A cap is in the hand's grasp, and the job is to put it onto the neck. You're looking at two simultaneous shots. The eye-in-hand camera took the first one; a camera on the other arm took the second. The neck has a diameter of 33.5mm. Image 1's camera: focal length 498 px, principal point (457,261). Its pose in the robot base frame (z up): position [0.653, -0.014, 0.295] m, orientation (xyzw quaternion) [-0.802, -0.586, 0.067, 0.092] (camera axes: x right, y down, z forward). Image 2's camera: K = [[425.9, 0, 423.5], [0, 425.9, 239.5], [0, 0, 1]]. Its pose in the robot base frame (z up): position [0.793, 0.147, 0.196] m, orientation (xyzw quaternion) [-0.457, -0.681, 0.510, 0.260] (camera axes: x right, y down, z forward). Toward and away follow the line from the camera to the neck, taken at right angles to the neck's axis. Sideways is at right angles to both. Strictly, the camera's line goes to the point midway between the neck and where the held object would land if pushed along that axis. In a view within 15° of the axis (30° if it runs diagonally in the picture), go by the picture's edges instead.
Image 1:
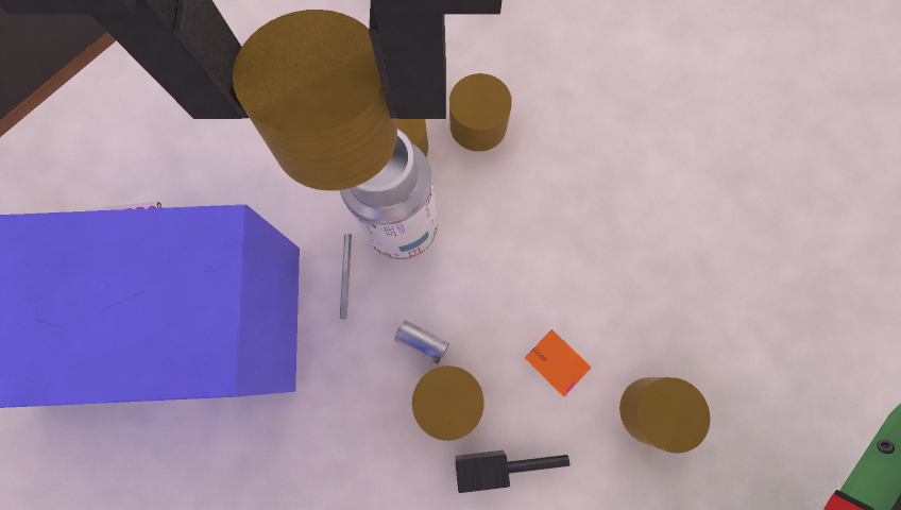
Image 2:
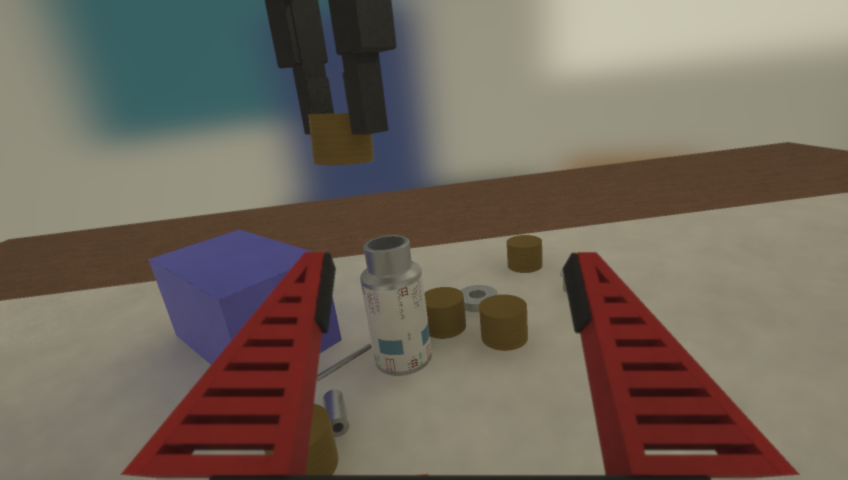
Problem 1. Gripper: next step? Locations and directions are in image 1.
Swing the cap's tail end 2.9° to the left and 5.3° toward the viewer, pivoting on its leading end. Move the cap 10.8 mm to the right and 19.6 mm away from the viewer. Then push it straight on.
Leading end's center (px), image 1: (335,135)
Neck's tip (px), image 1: (377,157)
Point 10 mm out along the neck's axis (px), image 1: (373,147)
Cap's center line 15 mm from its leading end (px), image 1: (323,105)
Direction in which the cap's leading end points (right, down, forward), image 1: [-0.01, 0.33, 0.94]
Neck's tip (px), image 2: (386,242)
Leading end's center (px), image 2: (343,161)
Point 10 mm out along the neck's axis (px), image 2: (384,229)
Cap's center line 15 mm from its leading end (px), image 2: (342,137)
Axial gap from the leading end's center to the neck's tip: 63.7 mm
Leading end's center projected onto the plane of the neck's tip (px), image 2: (360,252)
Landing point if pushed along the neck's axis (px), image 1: (370,204)
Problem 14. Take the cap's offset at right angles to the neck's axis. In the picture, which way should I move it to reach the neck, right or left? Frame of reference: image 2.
right
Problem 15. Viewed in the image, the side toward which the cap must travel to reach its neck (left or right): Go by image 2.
Right
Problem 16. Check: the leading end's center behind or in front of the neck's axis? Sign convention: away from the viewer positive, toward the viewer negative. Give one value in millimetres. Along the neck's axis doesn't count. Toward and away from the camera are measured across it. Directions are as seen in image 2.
-11.4
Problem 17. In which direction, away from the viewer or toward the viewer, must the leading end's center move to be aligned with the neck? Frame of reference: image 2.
Away
